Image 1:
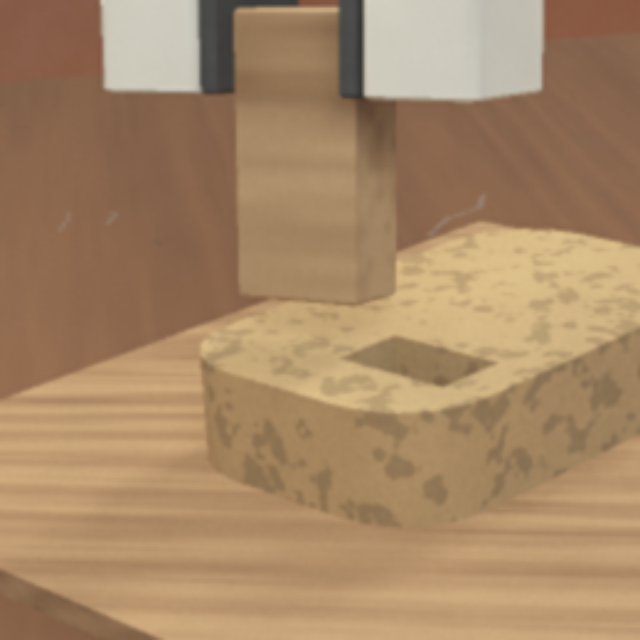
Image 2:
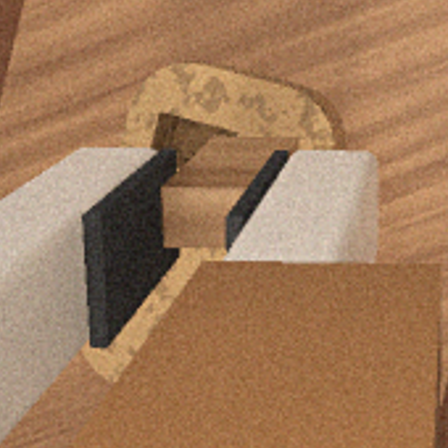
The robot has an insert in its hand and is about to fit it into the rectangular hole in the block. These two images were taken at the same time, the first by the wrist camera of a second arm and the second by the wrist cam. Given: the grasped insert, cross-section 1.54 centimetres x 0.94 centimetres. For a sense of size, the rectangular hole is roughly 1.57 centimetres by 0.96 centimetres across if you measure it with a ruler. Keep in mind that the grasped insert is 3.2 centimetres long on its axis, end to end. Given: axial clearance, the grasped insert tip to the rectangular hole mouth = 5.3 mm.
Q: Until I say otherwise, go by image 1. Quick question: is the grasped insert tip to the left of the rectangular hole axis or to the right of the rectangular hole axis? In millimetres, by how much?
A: left, 11.1 mm
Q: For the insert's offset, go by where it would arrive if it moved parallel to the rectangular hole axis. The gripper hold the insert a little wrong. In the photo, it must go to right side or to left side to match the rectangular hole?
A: Right side
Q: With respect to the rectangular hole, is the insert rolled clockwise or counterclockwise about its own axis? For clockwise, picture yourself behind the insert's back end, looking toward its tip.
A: counterclockwise
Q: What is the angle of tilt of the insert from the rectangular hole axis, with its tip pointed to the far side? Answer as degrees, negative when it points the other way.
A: -9
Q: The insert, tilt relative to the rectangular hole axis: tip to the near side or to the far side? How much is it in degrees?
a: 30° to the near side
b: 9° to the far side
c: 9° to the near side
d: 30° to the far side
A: c
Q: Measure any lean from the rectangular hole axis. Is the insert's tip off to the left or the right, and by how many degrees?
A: The left, 2°
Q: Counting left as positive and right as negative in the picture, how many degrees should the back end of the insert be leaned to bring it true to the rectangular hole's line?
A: 2°
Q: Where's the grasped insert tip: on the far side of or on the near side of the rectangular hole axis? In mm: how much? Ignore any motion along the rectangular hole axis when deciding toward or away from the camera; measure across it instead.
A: far side, 8.6 mm
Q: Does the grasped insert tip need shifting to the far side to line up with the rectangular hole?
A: no
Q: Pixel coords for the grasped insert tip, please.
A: x=317, y=296
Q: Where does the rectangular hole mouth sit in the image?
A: x=418, y=360
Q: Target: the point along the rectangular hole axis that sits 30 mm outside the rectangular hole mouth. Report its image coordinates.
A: x=409, y=93
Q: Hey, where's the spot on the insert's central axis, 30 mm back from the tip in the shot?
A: x=315, y=26
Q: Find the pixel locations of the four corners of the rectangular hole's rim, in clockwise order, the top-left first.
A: x=338, y=358, x=395, y=335, x=499, y=362, x=442, y=387
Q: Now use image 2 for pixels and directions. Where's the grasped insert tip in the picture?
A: x=257, y=161
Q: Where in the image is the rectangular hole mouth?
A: x=192, y=146
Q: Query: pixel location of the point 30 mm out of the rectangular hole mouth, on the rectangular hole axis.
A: x=130, y=164
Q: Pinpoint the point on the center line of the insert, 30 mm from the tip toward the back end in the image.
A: x=215, y=214
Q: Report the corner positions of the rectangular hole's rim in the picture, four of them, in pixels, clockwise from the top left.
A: x=159, y=111, x=238, y=132, x=225, y=181, x=147, y=159
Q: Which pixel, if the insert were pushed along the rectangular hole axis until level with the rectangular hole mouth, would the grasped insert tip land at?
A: x=264, y=158
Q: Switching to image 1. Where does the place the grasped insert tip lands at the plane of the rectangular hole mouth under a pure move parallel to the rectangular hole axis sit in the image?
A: x=320, y=339
